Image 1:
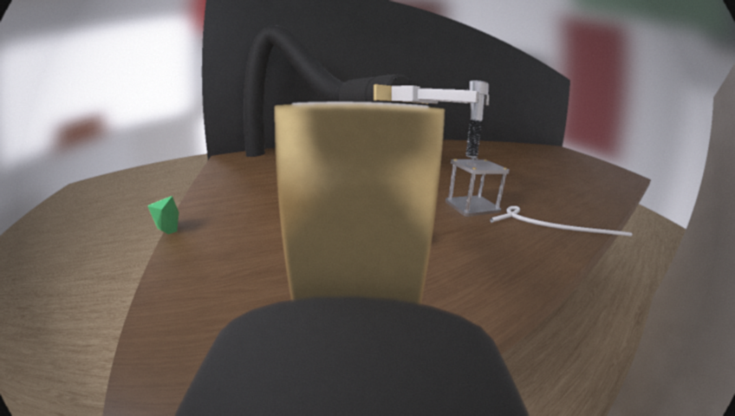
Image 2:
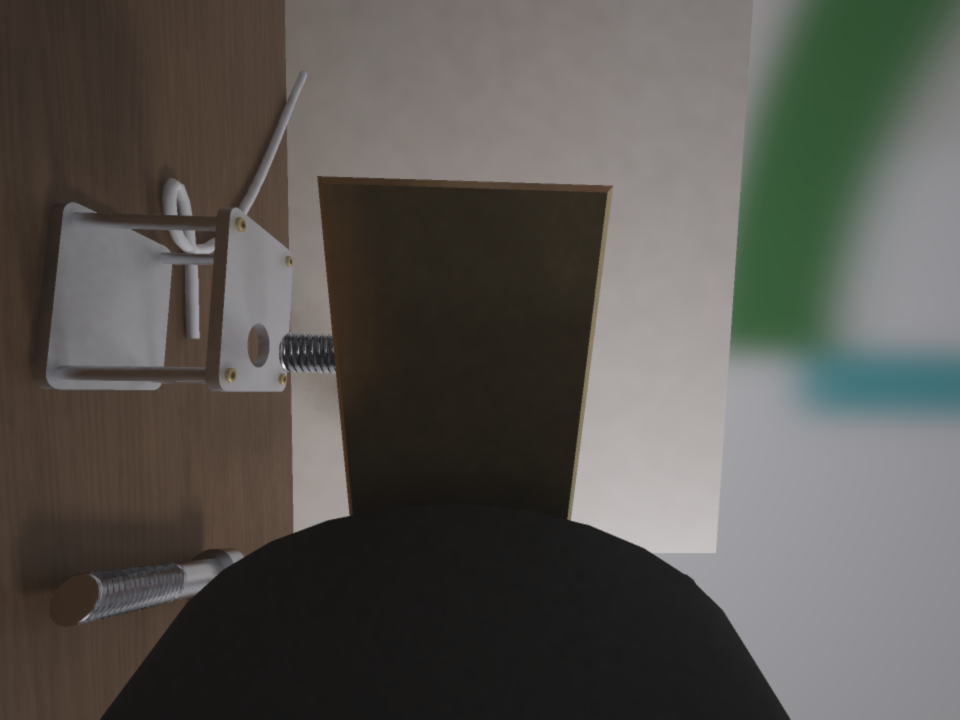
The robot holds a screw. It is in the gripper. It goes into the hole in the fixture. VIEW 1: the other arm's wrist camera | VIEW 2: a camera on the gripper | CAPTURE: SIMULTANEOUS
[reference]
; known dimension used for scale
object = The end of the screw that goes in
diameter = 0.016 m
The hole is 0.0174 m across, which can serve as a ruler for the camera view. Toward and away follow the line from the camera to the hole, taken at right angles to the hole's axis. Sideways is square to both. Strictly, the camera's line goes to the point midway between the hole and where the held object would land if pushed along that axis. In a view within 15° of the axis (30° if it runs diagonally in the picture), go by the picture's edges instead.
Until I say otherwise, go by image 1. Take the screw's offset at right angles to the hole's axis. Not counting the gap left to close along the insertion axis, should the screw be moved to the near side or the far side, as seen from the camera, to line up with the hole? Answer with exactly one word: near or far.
far
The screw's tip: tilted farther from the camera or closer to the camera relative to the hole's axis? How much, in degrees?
0 degrees
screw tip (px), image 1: (471, 156)
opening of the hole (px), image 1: (471, 164)
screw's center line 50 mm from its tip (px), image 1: (476, 116)
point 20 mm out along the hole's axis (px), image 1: (473, 148)
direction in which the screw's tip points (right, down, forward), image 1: [-0.02, 0.92, 0.40]
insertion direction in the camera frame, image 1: [-0.03, 0.91, 0.40]
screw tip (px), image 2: (287, 352)
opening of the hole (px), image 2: (259, 345)
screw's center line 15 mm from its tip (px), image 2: (326, 353)
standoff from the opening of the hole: 10.7 mm
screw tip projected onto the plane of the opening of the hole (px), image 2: (259, 351)
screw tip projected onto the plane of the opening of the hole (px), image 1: (470, 164)
